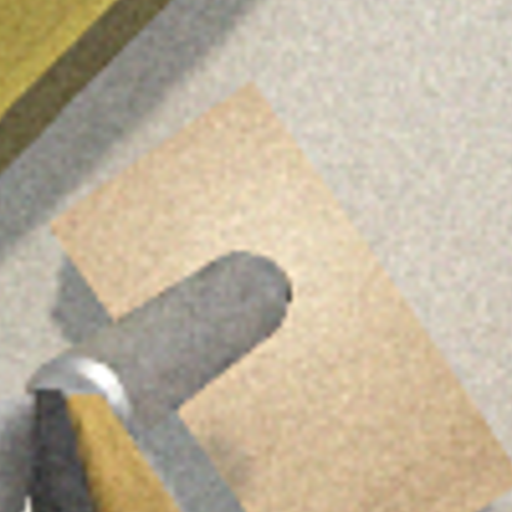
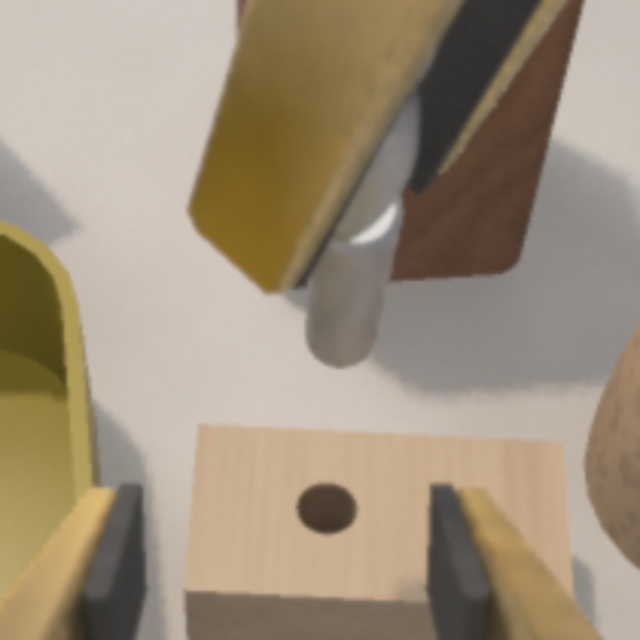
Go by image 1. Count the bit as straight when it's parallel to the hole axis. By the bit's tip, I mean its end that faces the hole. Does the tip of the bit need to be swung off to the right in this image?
No.
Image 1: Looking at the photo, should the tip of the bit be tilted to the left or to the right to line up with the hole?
To the left.
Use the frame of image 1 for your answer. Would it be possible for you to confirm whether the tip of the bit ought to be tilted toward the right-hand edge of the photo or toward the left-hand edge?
It ought to be tilted toward the left-hand edge.
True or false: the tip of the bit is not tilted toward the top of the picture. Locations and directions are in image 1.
False
